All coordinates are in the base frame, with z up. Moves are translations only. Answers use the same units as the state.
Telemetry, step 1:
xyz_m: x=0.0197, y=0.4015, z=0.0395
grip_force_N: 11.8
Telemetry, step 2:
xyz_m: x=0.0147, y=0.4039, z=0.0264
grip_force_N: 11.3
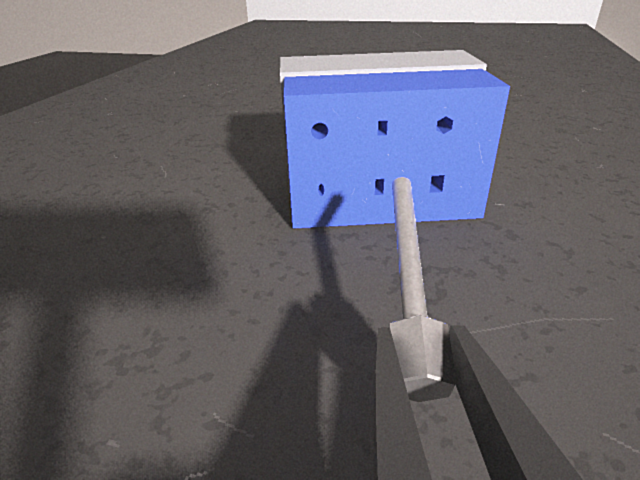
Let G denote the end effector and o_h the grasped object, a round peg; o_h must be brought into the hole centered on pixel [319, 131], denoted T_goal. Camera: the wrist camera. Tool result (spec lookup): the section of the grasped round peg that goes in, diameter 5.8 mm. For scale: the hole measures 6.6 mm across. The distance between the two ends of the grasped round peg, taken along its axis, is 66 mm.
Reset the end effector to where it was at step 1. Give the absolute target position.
x=0.0197, y=0.4015, z=0.0395
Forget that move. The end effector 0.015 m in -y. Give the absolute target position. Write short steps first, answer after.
Now at x=0.0147, y=0.4039, z=0.0264
Move by x=0.0000, y=-0.0150, z=0.0000
x: 0.0147 + 0.0000 = 0.0147
y: 0.4039 - 0.0150 = 0.3889
z: 0.0264 + 0.0000 = 0.0264
Answer: x=0.0147, y=0.3889, z=0.0264
